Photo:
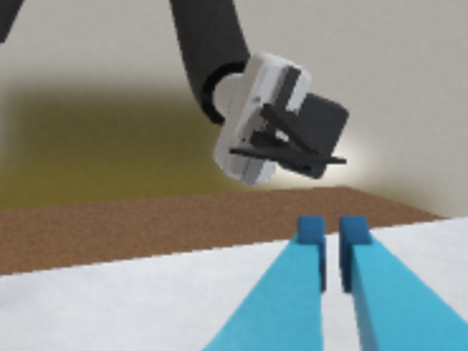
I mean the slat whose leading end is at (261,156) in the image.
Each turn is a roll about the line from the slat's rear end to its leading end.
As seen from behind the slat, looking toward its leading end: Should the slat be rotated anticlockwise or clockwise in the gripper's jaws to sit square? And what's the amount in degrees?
16 deg anticlockwise
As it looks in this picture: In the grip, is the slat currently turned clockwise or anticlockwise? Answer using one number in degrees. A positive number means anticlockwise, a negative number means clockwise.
16
